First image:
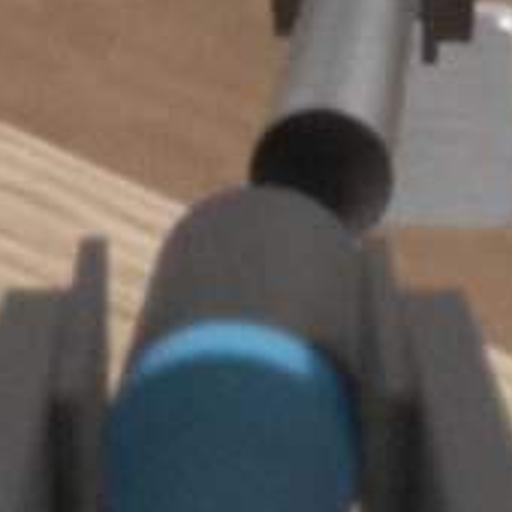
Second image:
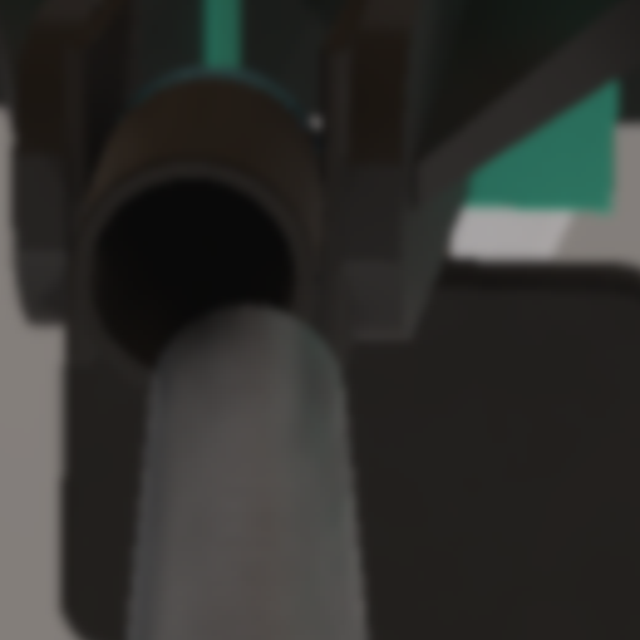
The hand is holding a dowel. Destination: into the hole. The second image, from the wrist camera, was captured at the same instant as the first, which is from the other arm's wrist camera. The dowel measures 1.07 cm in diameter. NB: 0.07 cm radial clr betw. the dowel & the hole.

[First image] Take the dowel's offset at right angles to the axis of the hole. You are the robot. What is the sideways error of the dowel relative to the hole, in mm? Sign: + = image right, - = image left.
+3.1 mm

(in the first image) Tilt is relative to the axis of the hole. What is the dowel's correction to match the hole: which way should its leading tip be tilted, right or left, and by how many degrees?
Right, 2 degrees

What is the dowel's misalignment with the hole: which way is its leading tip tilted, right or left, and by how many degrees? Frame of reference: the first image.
Left, 2 degrees

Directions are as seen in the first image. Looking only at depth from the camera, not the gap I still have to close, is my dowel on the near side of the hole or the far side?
It's on the near side.

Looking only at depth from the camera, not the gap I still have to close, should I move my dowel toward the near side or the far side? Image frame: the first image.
Toward the far side.

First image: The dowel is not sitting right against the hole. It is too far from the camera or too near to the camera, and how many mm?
Too near to the camera, by 4.4 mm.
